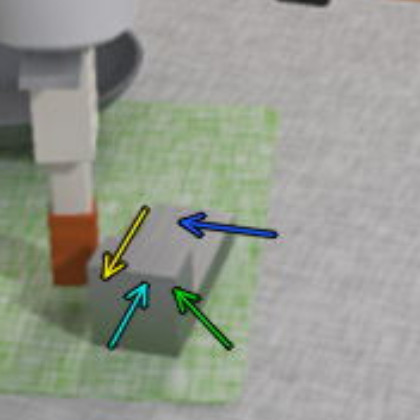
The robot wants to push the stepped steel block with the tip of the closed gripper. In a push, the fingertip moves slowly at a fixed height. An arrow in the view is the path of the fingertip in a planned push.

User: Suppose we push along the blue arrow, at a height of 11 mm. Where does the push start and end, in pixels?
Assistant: From [274, 234] to [182, 222]

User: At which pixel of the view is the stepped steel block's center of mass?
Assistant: [159, 277]

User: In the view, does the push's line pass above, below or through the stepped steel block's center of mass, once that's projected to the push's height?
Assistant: Above it

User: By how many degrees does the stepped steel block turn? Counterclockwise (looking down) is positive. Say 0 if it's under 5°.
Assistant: 28
